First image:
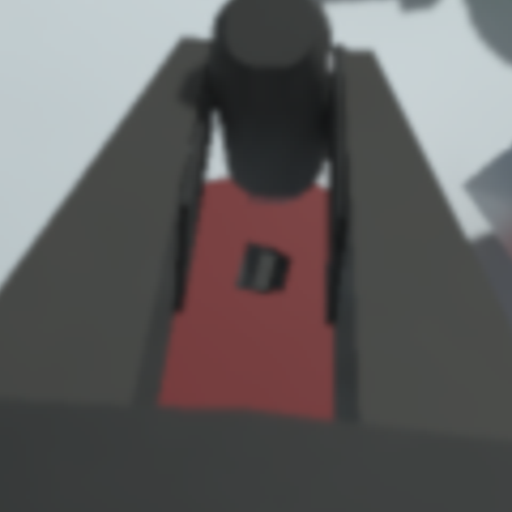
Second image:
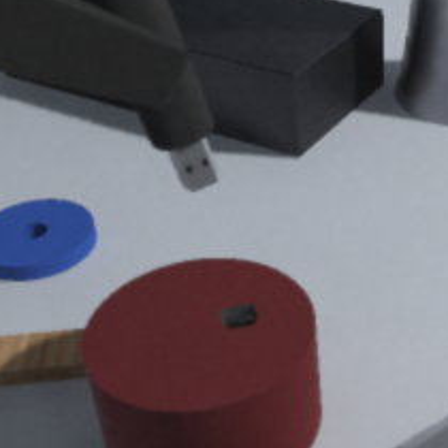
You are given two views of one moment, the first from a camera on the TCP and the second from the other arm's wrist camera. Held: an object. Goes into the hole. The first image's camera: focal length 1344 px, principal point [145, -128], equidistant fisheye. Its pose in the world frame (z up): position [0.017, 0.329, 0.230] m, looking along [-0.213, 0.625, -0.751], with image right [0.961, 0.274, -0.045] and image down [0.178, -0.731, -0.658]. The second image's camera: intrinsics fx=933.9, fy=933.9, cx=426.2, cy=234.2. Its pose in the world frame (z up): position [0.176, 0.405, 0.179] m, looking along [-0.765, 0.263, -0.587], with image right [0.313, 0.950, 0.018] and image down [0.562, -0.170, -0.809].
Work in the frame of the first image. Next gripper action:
Swing the object's tail end 2 degrees right and 11 degrees to the far side, pivoting on its tip. Roll it 9 degrees clockwise, as seen from its tail end. Shift the object 0.8 mm left and 4.5 mm to the far side. Then push it straight in.
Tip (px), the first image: [277, 176]
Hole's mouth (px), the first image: [264, 269]
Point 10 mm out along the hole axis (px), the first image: [266, 243]
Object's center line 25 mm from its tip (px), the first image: [274, 113]
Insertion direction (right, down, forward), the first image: [0.04, 0.66, 0.75]
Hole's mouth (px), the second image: [239, 316]
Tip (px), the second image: [201, 179]
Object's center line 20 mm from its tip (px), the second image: [168, 99]
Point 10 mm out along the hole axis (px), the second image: [235, 283]
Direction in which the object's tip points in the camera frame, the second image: [0.17, 0.76, 0.62]
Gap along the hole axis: 40.4 mm
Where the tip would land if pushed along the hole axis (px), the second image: [222, 323]
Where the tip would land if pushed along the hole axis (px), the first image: [267, 295]

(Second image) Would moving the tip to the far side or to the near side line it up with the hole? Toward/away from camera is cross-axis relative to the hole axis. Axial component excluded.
Far side

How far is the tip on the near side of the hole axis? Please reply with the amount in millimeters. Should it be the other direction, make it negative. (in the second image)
1.8

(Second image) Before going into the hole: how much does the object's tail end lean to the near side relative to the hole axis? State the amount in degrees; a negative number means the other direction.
0

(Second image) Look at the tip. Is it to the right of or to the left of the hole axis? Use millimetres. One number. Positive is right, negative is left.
-4.2

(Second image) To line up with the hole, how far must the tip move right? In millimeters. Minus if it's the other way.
4.2

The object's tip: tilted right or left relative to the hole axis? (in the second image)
Right
